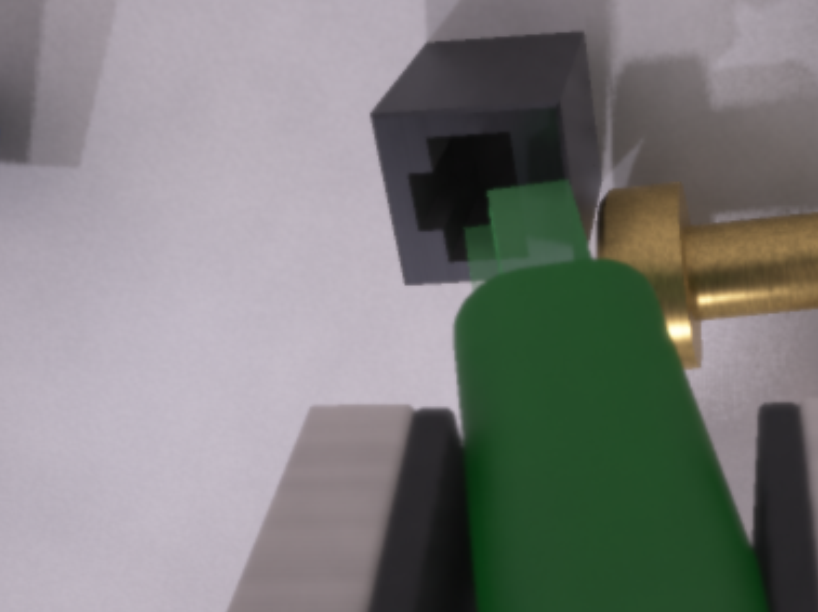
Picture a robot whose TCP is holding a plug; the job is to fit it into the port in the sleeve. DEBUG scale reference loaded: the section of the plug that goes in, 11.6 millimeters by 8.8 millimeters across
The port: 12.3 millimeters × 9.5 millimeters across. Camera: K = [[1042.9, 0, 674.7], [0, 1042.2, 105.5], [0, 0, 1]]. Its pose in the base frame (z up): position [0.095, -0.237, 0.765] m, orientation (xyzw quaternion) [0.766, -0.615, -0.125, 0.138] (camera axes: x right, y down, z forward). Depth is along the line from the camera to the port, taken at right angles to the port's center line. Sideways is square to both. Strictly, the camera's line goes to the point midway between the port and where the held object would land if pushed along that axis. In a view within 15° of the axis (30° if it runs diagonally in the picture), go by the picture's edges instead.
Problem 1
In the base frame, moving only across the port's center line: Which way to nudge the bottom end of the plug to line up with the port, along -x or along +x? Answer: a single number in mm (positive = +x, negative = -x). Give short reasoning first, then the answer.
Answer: Move right ≈ -5.7 mm, along [-0.16, -0.99, 0.00]
Move to the far side ≈ 0.3 mm, along [-0.99, 0.16, 0.00]
x: -5.7 × -0.16 + 0.3 × -0.99 = 0.6 mm
=> 0.6
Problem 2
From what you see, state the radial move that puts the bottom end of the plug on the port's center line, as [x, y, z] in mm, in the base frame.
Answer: [0.6, 5.7, 0.0]
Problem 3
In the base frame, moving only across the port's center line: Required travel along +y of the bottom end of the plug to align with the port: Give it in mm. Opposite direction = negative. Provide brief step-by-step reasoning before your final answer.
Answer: Move right ≈ -5.7 mm, along [-0.16, -0.99, 0.00]
Move to the far side ≈ 0.3 mm, along [-0.99, 0.16, 0.00]
y: -5.7 × -0.99 + 0.3 × 0.16 = 5.7 mm
=> 5.7
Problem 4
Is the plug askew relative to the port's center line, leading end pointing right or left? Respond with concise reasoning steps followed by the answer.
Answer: Leading end at (533, 242)
30 mm back along its center line: (595, 520)
If it were straight, that would be at (455, 494)
The difference has a component of 143.0 px right
At about 16.9 px/mm, that's 143.0 / 16.9 = 8.5 mm
Its rear end leans asin(8.5 / 30) = 16° that way, so its leading end points left
=> left
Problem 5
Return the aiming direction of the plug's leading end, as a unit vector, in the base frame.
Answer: [0.04, 0.28, -0.96]
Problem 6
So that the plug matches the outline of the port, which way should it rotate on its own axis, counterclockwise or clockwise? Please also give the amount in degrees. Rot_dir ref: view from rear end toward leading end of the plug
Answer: 4 degrees counterclockwise
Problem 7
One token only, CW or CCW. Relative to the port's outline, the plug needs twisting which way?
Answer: CCW
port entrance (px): (478, 198)
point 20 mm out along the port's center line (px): (422, 326)
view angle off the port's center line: 29 degrees
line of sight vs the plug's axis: 35 degrees
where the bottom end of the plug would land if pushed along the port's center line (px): (540, 217)
